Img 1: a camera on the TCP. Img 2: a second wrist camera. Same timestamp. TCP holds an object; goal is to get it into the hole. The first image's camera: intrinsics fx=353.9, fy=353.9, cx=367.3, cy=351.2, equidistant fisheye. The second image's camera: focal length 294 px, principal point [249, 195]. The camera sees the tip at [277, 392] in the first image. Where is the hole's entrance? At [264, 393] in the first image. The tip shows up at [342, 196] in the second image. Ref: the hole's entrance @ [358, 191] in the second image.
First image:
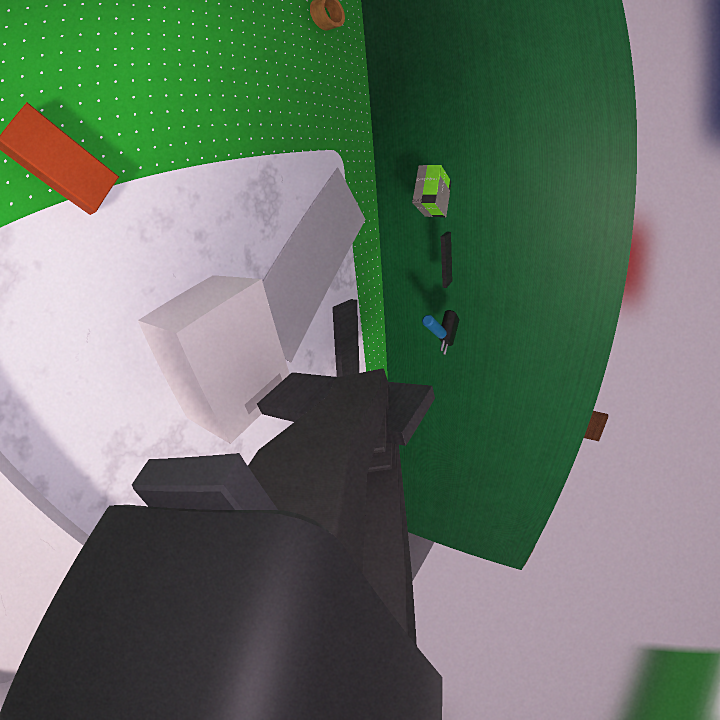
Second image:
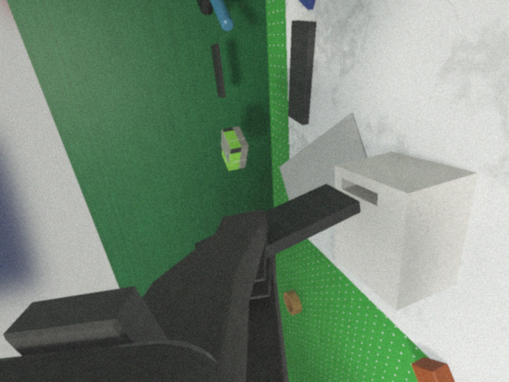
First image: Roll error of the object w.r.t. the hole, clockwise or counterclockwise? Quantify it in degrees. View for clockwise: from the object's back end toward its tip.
clockwise, 1°

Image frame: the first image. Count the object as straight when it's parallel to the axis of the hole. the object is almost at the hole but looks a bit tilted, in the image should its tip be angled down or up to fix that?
its tip should be angled up.

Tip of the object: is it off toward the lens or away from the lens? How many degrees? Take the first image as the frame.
Away from the lens, 8°

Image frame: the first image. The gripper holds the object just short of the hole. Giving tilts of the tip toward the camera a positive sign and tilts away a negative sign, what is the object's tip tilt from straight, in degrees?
-8°
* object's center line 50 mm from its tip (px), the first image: [361, 406]
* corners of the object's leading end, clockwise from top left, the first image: [256, 403], [291, 372], [296, 382], [261, 414]
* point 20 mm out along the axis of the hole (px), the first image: [294, 404]
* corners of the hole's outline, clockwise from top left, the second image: [341, 177], [378, 193], [377, 206], [341, 189]
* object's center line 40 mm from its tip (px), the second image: [272, 230]
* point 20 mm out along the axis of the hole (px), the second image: [323, 200]
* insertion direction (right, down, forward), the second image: [0.93, -0.23, 0.29]
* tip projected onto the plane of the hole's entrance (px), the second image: [355, 193]
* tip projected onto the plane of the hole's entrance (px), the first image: [266, 388]

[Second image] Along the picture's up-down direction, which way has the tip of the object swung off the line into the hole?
Upward
